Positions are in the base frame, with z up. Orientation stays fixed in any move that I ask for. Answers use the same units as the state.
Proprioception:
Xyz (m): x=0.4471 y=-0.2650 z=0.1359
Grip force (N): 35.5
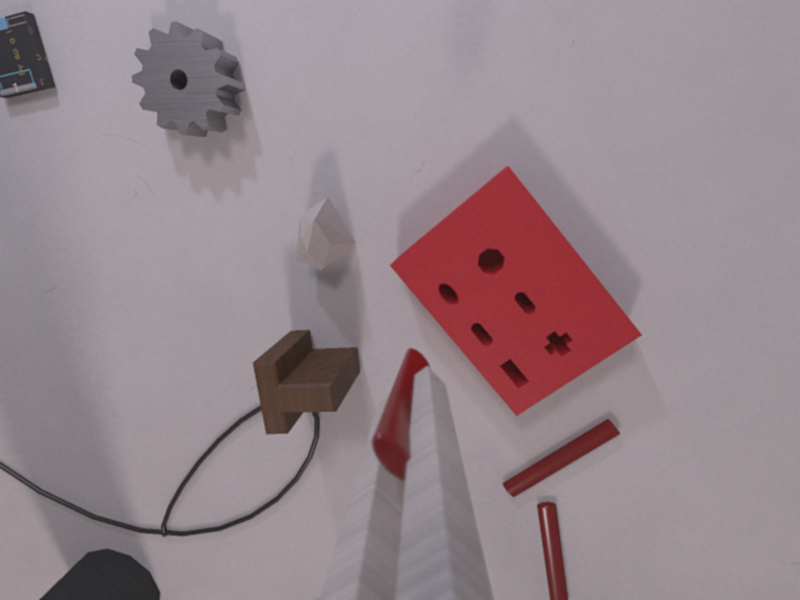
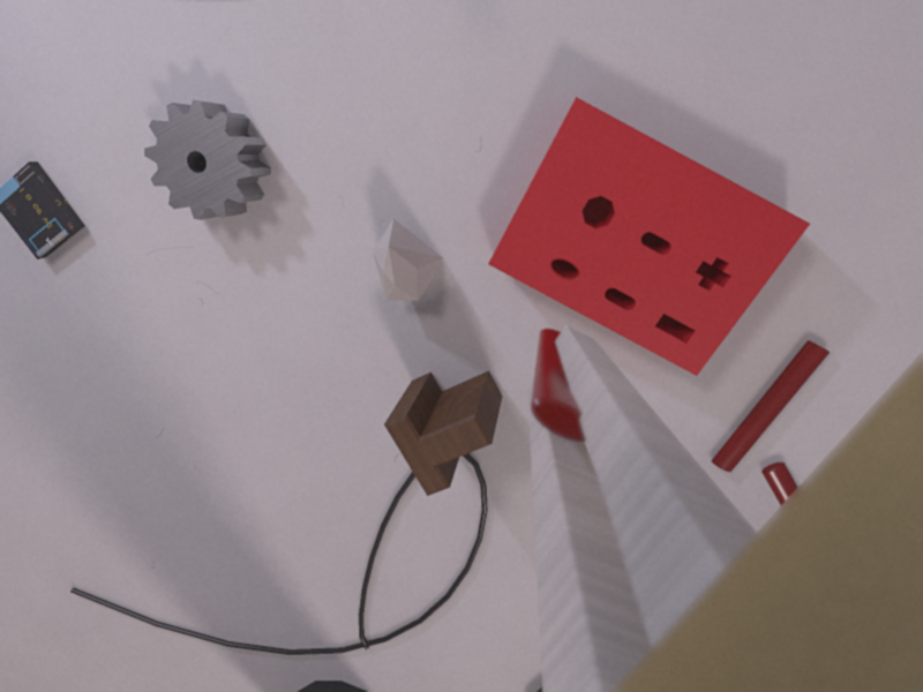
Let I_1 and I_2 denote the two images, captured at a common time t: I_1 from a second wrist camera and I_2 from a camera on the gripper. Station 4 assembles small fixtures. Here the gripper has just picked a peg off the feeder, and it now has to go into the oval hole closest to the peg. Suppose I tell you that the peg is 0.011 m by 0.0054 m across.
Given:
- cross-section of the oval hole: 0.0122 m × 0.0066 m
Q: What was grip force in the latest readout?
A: 35.5 N
